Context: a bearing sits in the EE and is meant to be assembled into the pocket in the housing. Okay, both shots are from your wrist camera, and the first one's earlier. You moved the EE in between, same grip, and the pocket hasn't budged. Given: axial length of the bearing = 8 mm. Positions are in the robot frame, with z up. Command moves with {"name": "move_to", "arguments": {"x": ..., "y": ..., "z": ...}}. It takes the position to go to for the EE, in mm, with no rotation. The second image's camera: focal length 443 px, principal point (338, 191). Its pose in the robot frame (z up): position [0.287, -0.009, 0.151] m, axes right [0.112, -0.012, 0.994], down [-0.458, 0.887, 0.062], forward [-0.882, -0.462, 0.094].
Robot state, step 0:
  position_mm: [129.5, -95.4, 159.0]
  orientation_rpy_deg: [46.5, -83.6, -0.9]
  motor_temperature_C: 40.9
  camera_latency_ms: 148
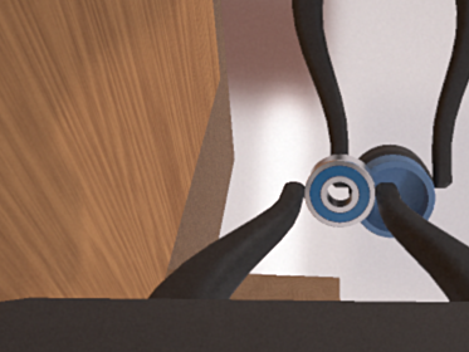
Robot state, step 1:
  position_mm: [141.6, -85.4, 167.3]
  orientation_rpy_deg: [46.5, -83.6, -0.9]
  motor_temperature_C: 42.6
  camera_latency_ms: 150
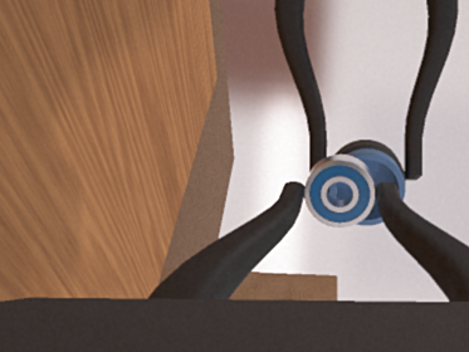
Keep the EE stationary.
{"name": "move_to", "arguments": {"x": 141.6, "y": -85.4, "z": 167.3}}
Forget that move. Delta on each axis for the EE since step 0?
[12.1, 10.0, 8.3]
